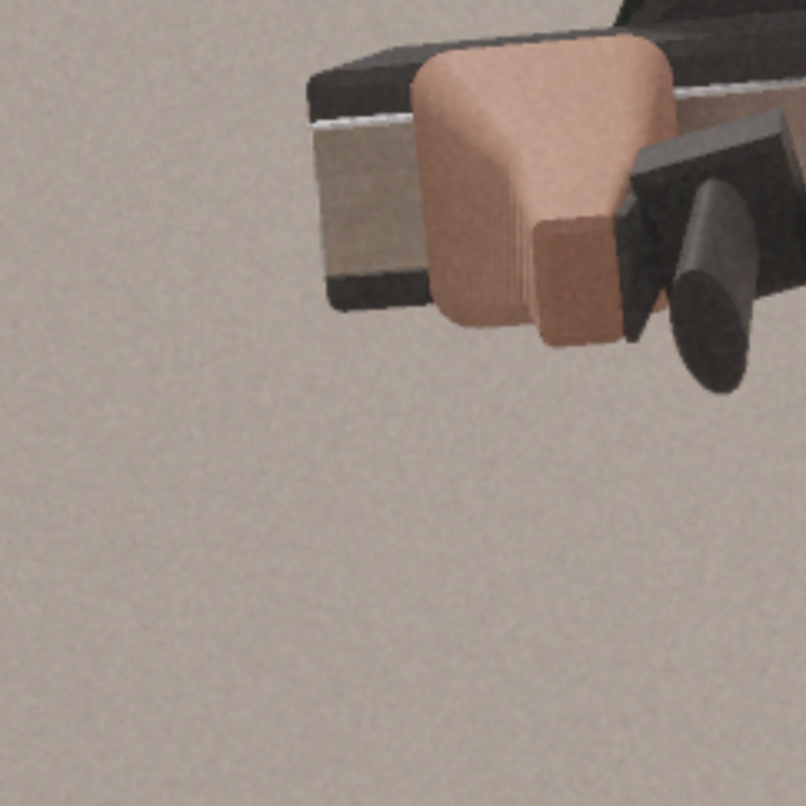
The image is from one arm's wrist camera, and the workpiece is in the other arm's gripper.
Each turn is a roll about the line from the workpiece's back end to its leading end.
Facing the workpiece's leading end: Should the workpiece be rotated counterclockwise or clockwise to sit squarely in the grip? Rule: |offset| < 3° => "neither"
clockwise
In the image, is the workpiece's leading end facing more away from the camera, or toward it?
toward
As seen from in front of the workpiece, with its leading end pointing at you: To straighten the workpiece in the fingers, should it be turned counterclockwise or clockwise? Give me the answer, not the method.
clockwise
